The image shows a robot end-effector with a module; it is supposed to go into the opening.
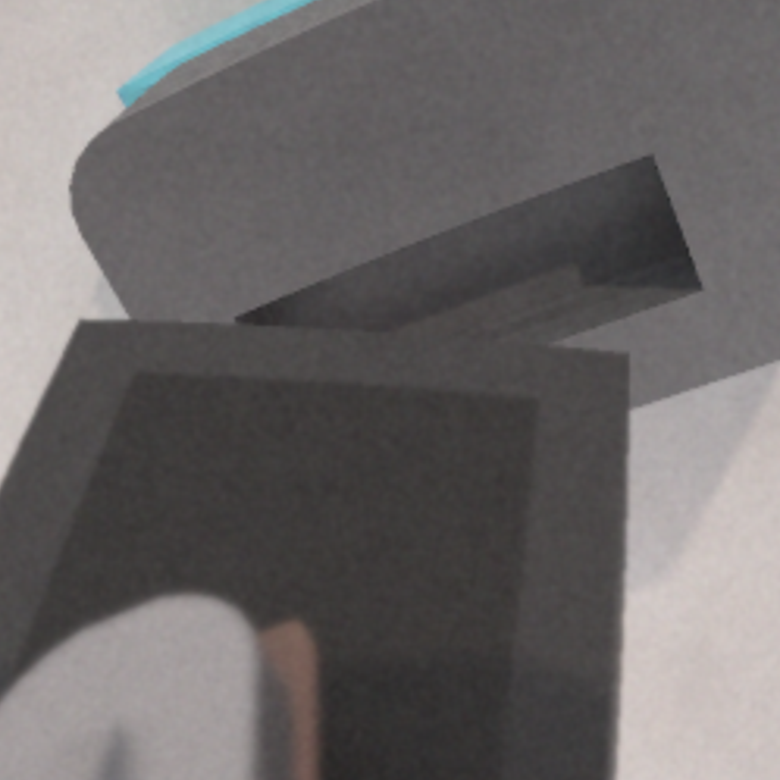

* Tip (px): x=350, y=393
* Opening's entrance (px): x=466, y=300
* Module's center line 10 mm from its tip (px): x=322, y=505
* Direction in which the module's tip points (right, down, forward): [0.17, -0.80, 0.58]
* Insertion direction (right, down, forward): [0.12, -0.62, 0.78]
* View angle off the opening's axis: 21°
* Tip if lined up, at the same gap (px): x=457, y=429
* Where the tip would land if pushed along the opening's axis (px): x=380, y=271
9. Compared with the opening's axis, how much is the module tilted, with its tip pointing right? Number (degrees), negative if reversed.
2
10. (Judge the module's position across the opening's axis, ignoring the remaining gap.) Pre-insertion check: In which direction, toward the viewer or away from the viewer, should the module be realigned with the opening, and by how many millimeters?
Away from the viewer, 1.3 mm
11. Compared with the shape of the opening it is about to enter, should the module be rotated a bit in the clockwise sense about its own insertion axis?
No
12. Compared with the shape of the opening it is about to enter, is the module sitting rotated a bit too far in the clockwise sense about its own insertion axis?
Yes
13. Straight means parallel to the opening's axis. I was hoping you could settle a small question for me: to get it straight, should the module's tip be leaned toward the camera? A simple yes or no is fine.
No
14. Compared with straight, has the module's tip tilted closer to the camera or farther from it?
Closer to the camera.
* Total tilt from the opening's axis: 16°
